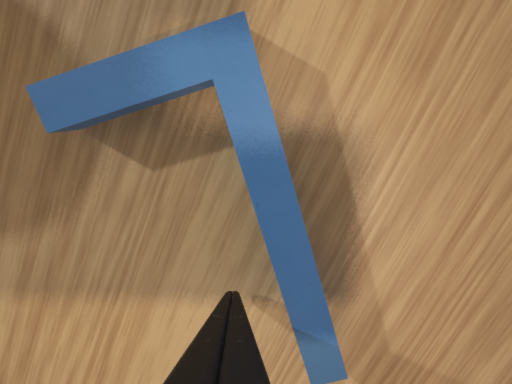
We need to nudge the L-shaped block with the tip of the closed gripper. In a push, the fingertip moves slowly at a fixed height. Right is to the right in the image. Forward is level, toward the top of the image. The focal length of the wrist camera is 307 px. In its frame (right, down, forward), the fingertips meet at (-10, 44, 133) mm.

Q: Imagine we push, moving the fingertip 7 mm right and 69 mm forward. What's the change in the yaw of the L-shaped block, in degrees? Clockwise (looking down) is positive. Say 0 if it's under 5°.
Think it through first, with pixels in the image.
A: The push goes from (232, 294) to (247, 131).
In the image, it goes mostly up.
The center of mass is at (241, 184).
The push's line passes through the center of mass.
Pushing up, through the center of mass, slides it with almost no turn.
Answer: 0
